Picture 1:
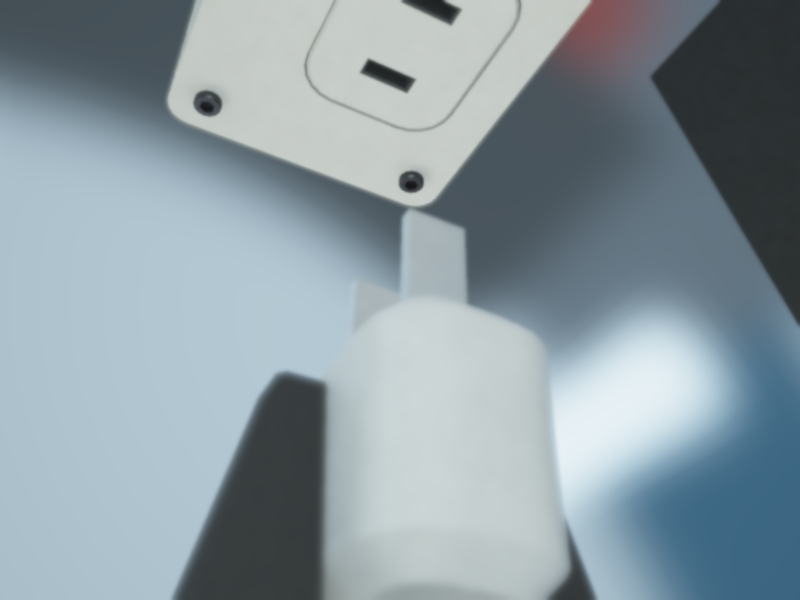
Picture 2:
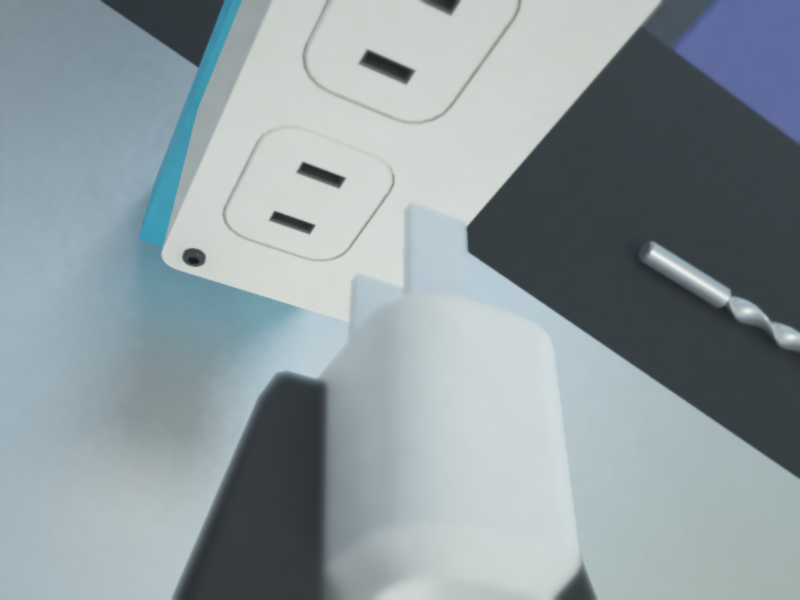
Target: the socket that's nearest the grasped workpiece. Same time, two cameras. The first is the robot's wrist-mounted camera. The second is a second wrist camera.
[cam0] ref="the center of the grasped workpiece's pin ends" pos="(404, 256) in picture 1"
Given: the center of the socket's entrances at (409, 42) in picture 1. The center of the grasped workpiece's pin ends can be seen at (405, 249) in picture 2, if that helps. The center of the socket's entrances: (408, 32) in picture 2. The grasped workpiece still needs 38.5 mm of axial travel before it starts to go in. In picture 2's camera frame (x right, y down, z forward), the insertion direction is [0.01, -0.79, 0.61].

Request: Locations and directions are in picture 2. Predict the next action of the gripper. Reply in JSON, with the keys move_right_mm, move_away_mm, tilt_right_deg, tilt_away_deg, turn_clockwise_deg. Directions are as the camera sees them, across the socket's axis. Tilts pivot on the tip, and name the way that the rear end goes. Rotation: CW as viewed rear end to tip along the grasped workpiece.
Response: {"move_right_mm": -0.1, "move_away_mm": -0.2, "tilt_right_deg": 0, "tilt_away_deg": 0, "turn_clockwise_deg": 0}

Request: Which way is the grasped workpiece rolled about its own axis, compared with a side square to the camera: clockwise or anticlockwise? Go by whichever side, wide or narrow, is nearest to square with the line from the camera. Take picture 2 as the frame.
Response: Clockwise

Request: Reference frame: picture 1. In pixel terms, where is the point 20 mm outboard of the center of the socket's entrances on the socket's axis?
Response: (407, 141)

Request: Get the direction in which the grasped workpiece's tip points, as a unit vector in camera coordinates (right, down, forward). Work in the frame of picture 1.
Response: [0.02, -0.79, 0.61]

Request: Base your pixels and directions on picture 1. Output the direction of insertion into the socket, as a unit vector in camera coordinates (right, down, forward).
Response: [0.02, -0.79, 0.61]

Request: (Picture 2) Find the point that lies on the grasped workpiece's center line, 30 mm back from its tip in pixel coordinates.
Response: (404, 518)

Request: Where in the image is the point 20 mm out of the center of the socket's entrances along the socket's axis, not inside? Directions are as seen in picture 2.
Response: (406, 132)

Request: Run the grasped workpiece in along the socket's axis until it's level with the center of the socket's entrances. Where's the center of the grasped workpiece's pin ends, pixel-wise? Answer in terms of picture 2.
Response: (408, 34)

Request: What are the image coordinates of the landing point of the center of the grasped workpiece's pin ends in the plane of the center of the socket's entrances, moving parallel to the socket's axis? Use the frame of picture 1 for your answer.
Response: (408, 40)

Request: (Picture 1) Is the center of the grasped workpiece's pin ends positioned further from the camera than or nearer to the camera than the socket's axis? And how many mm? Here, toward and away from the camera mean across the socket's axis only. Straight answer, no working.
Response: 0 mm
